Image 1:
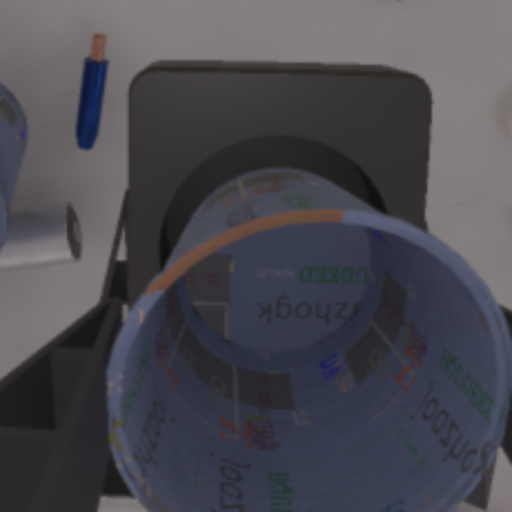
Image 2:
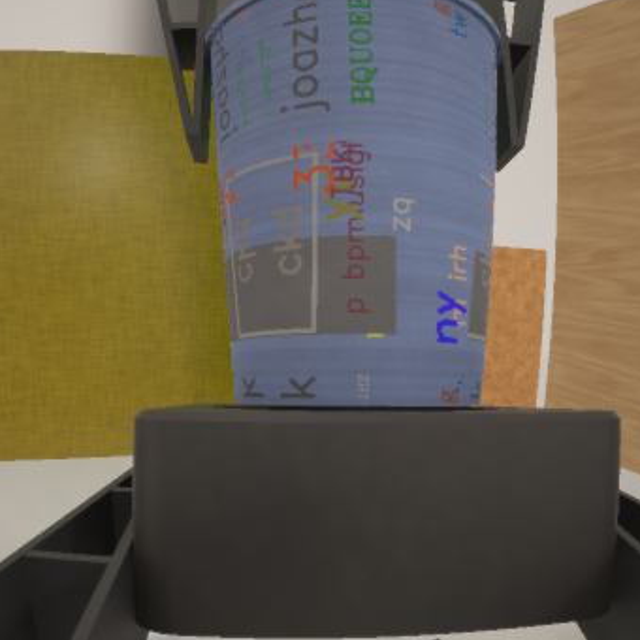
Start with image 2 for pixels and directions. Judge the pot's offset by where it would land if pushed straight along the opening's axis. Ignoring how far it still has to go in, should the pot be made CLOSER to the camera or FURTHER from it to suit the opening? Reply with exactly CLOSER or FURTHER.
FURTHER
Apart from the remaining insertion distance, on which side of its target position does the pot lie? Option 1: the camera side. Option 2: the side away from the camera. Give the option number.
1
